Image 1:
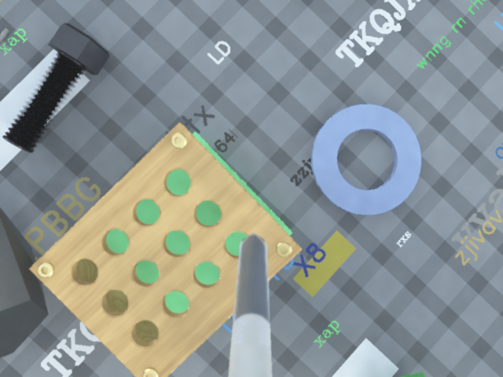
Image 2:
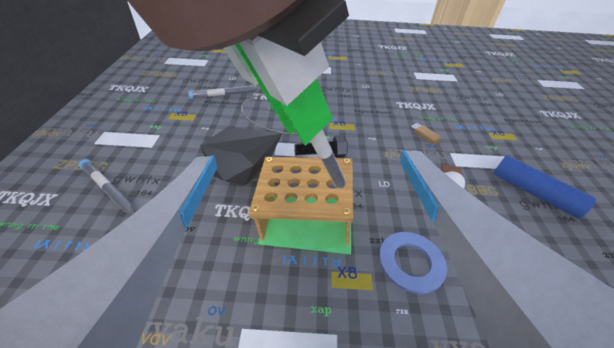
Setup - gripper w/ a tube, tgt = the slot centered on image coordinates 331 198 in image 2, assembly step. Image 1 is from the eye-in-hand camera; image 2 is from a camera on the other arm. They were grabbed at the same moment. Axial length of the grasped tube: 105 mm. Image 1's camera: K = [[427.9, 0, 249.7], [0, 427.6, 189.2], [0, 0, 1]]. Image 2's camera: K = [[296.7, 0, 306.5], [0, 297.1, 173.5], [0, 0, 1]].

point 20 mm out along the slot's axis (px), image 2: (331, 182)
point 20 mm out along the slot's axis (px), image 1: (235, 254)
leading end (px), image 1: (253, 235)
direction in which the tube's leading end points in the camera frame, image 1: [0.02, -0.39, 0.92]
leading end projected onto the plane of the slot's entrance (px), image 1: (253, 230)
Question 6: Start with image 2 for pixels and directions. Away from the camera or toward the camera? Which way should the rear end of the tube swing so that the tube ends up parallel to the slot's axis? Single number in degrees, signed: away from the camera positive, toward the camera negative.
14
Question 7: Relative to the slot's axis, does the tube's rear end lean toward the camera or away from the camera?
toward
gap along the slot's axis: 13.9 mm
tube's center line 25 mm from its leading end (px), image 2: (335, 172)
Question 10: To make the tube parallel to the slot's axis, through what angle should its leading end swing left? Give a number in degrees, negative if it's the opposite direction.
15
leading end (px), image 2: (342, 188)
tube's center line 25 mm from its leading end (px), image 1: (252, 272)
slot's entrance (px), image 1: (237, 245)
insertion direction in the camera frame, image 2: [0.06, 0.71, 0.70]
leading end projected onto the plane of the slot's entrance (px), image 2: (342, 198)
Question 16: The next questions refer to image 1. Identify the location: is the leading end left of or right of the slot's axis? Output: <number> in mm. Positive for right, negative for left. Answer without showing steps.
6.5
